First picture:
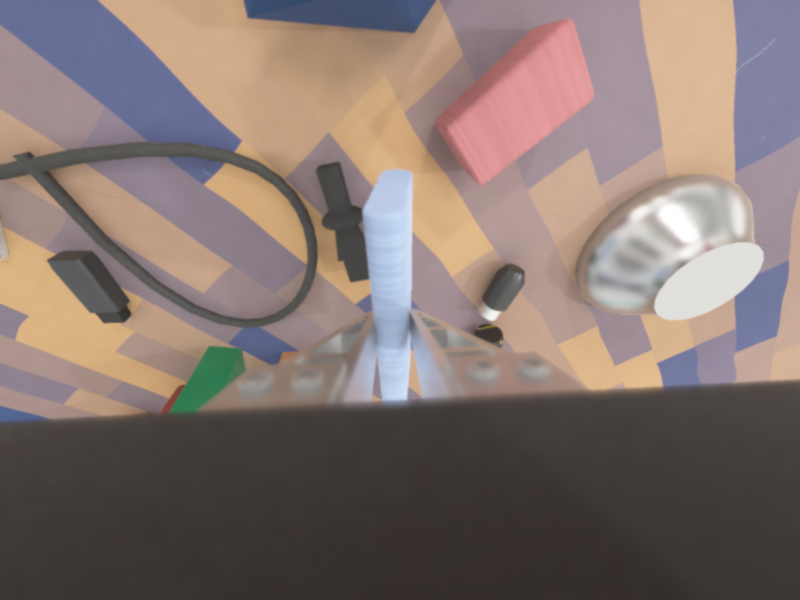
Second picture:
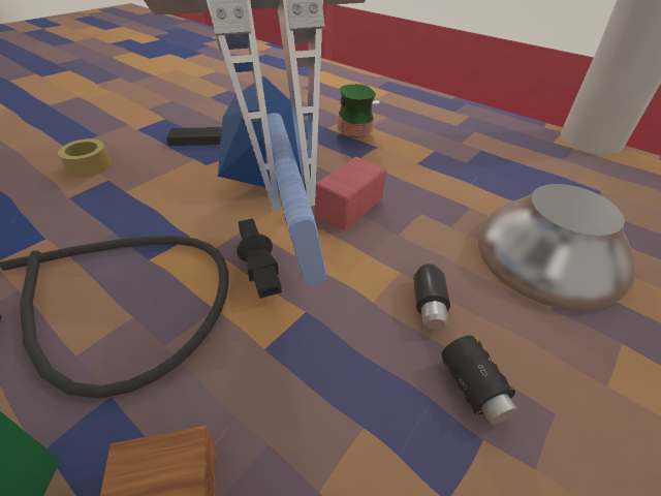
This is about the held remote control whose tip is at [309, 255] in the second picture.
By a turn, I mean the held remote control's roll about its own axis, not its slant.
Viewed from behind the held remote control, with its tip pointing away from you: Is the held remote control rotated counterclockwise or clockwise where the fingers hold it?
clockwise
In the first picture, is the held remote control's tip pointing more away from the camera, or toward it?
away
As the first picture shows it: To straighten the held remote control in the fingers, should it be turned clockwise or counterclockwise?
counterclockwise
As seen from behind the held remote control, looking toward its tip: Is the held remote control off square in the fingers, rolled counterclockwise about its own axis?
no
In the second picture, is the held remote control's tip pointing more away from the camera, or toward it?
toward
